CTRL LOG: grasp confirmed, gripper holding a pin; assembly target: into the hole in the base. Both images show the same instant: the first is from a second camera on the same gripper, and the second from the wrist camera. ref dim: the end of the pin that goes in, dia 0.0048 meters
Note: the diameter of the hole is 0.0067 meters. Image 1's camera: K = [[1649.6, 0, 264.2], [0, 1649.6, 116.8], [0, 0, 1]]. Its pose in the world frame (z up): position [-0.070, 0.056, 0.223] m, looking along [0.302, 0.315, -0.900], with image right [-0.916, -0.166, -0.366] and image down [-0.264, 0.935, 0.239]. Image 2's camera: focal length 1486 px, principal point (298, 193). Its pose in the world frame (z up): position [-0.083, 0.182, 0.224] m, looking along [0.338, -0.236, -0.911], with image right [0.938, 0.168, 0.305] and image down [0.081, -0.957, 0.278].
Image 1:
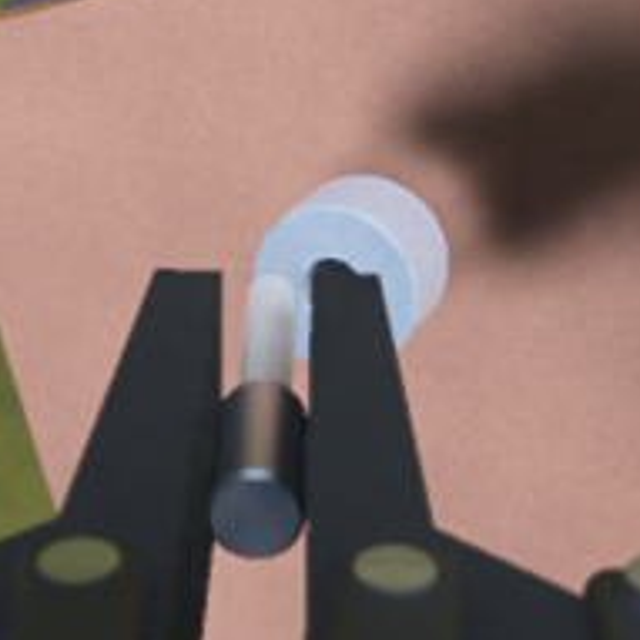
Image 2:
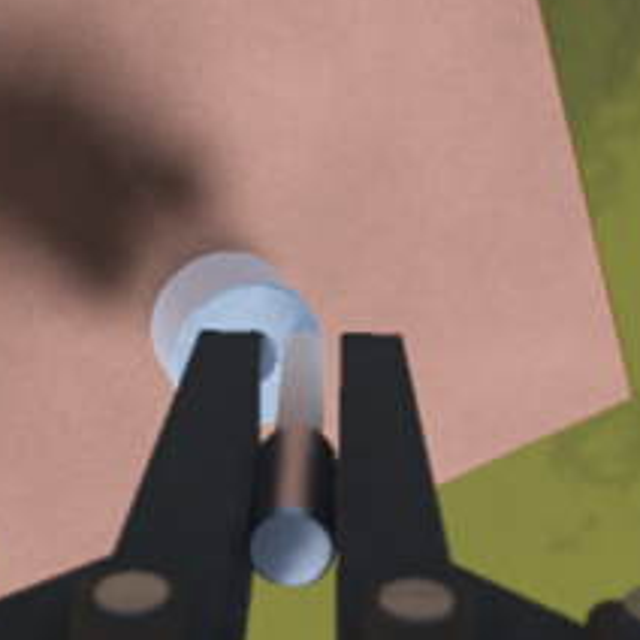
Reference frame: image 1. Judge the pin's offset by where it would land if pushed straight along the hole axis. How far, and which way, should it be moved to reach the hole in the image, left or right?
5.9 mm right

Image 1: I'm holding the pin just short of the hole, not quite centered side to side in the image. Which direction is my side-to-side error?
Leftward.

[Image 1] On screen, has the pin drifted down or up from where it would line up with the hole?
Down
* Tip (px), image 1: (271, 296)
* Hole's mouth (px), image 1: (332, 290)
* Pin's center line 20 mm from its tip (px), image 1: (265, 381)
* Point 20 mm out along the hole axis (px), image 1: (259, 364)
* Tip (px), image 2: (305, 351)
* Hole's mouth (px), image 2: (250, 358)
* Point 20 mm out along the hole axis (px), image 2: (305, 434)
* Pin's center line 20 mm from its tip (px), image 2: (299, 427)
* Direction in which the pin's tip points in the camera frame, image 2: [0.03, -0.27, 0.96]
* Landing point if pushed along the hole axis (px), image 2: (300, 345)
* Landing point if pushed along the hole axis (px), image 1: (278, 290)
